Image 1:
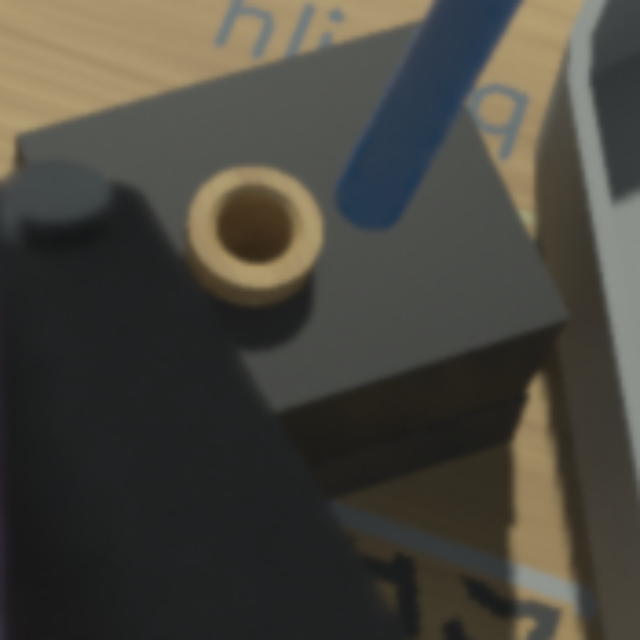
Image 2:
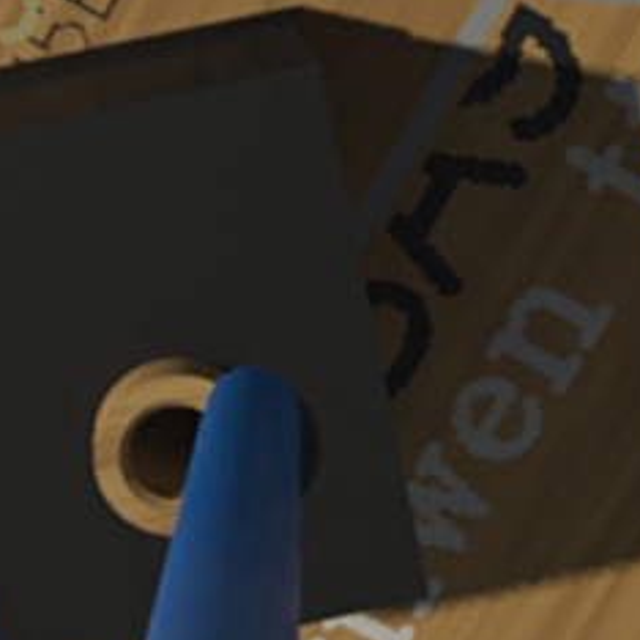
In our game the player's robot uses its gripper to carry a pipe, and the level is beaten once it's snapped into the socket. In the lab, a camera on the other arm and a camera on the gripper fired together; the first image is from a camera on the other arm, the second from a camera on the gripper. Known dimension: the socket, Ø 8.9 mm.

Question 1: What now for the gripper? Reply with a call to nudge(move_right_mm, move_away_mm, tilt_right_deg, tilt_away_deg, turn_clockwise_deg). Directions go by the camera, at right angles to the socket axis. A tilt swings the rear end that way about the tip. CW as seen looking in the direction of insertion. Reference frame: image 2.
nudge(-6.7, 8.4, 4, 9, 0)

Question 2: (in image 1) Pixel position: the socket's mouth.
(255, 226)

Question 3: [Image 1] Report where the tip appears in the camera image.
(368, 201)

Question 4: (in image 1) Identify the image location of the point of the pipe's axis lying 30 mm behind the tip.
(459, 33)

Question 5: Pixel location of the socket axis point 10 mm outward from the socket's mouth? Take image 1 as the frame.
(267, 185)

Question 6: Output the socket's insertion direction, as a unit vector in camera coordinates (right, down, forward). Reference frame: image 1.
[-0.08, 0.47, 0.88]

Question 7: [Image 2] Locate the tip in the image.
(252, 413)

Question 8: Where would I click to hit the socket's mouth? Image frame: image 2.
(178, 456)

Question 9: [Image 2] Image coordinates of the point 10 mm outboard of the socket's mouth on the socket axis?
(181, 498)

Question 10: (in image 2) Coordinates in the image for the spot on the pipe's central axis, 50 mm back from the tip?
(231, 580)

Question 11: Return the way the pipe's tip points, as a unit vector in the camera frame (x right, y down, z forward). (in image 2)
[0.05, -0.02, 1.00]

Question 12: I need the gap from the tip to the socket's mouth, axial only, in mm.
15.3 mm

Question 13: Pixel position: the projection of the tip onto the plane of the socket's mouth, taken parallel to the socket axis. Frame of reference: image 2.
(240, 355)

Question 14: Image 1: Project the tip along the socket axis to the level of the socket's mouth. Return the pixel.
(345, 263)

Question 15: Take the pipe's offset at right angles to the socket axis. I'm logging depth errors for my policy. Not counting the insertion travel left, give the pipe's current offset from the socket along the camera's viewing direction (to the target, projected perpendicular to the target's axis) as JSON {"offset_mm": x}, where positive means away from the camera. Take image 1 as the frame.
{"offset_mm": -0.9}
